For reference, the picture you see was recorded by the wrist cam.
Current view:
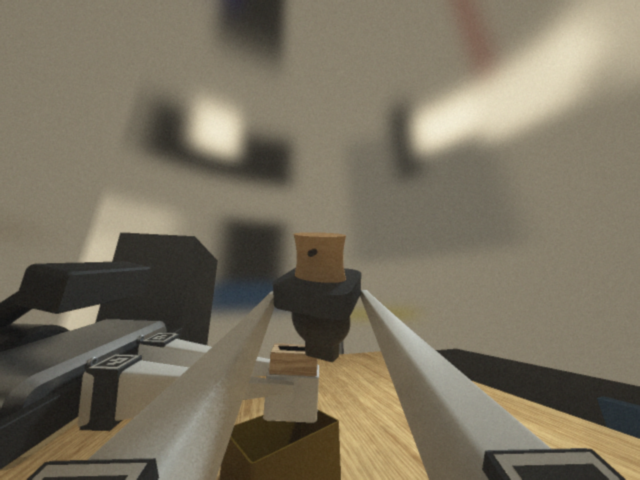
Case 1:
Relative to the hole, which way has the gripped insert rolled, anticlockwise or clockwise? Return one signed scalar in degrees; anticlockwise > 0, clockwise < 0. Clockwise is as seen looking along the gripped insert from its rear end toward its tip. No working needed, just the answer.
-21.7

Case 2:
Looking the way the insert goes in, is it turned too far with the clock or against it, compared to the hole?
With it

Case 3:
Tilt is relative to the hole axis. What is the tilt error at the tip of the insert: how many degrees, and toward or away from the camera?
13.7° away from the camera

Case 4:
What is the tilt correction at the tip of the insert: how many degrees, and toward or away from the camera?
13.7° toward the camera

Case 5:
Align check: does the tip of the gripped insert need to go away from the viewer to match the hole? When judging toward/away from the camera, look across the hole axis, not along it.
Yes
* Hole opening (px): [295, 348]
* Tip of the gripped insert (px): [320, 355]
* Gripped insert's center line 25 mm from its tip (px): [320, 318]
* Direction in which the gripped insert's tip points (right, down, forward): [0.01, 0.98, 0.17]
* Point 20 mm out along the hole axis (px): [297, 317]
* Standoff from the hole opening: 1.0 mm
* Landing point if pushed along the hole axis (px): [320, 357]
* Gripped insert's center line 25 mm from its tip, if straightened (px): [323, 314]
